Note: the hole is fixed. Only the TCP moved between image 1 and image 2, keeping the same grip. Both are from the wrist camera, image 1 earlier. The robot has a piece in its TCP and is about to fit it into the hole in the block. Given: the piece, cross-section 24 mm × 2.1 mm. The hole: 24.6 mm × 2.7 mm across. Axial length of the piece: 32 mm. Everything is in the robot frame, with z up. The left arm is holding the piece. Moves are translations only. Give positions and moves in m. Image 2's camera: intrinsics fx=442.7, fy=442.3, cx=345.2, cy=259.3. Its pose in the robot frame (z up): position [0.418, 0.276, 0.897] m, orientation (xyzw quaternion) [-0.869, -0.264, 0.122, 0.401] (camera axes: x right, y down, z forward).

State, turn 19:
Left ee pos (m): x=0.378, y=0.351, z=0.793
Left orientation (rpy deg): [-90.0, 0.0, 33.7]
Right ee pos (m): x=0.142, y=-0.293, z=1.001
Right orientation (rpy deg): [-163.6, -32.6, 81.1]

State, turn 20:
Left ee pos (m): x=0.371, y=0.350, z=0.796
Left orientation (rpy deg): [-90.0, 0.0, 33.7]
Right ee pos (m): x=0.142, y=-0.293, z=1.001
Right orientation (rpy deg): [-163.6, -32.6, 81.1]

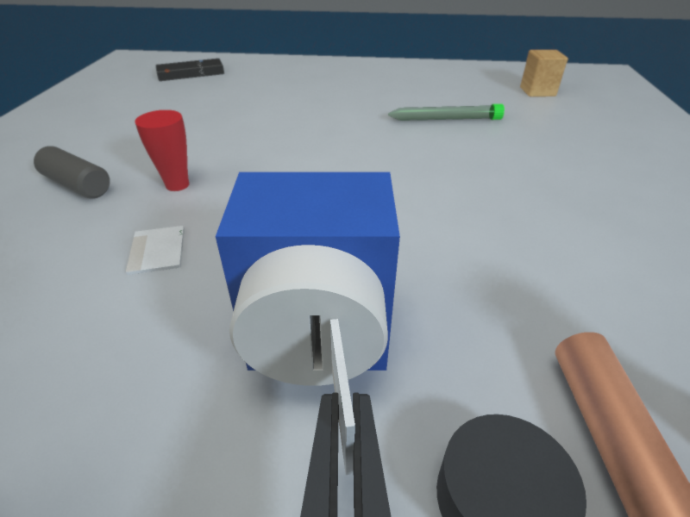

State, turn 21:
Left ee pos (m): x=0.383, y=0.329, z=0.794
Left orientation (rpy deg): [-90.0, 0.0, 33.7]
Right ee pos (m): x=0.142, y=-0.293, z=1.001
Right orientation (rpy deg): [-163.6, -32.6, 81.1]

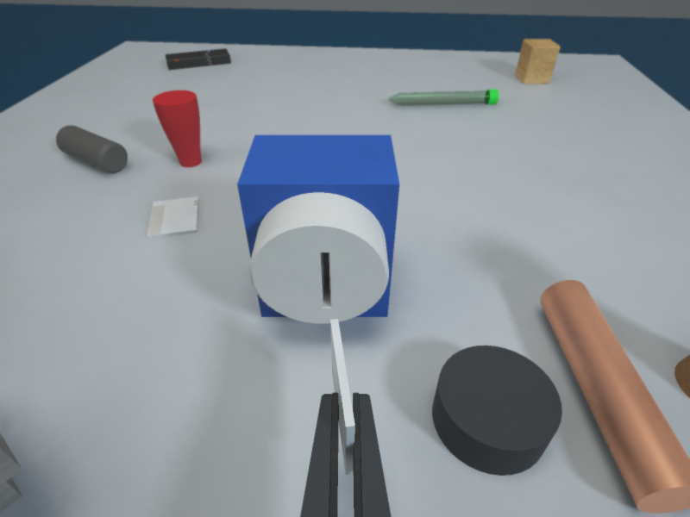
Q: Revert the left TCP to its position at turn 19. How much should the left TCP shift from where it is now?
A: x=-0.005, y=0.022, z=-0.001

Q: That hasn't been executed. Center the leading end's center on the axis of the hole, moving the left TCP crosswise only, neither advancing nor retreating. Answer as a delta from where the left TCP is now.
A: x=-0.003, y=-0.002, z=0.003

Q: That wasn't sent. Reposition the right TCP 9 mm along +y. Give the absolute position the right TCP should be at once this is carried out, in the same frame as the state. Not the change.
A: x=0.142, y=-0.284, z=1.001
